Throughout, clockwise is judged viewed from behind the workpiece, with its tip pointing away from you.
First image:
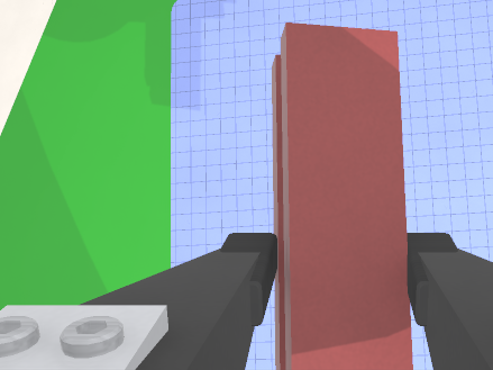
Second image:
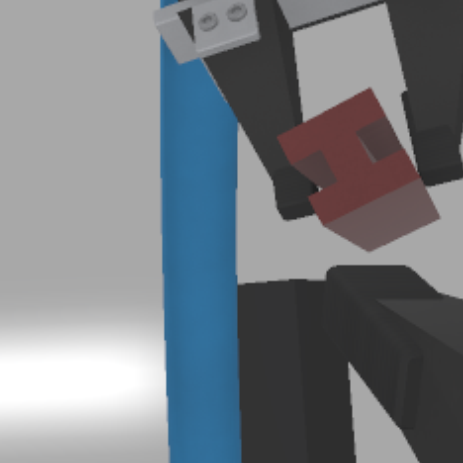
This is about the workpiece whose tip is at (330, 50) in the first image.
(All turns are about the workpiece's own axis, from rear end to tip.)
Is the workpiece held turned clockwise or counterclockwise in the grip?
Clockwise
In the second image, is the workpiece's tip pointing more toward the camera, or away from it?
Toward
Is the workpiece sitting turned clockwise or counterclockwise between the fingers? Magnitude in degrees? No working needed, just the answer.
13° clockwise
